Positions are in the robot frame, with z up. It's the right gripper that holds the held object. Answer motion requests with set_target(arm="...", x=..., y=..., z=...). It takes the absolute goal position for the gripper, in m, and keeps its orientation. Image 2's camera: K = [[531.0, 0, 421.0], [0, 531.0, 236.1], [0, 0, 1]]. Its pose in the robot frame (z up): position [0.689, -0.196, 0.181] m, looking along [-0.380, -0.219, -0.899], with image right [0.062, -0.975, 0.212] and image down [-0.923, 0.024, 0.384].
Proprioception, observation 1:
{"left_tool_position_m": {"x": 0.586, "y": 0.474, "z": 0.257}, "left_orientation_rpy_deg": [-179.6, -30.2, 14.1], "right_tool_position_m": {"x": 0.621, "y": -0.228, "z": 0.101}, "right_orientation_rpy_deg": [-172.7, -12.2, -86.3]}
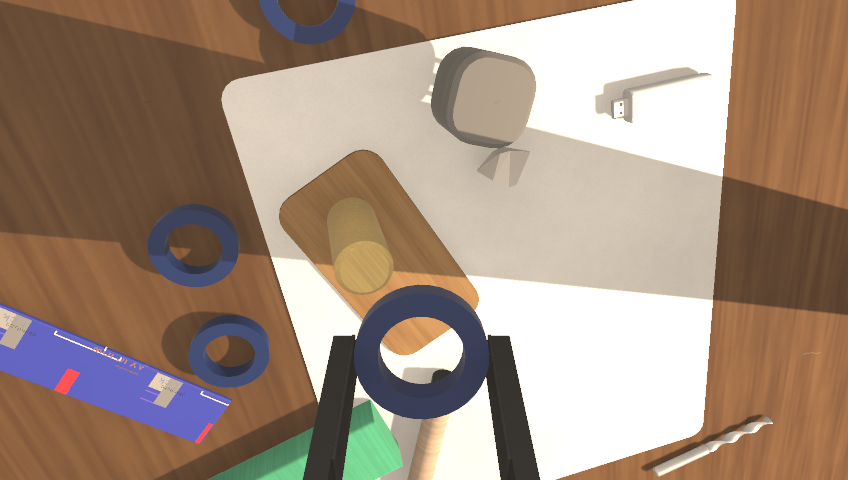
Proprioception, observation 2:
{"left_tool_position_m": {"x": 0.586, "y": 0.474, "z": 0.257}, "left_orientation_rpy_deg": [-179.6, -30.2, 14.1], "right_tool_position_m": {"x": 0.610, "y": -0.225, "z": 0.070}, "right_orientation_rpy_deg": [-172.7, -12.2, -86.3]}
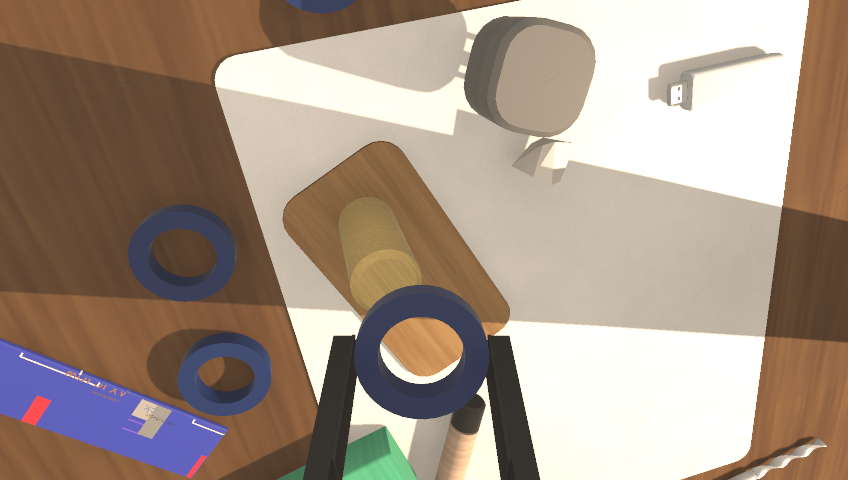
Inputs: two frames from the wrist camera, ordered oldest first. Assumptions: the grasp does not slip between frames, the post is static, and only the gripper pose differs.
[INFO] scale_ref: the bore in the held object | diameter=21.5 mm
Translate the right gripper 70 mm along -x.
set_target(arm="right", x=0.540, y=-0.225, z=0.070)
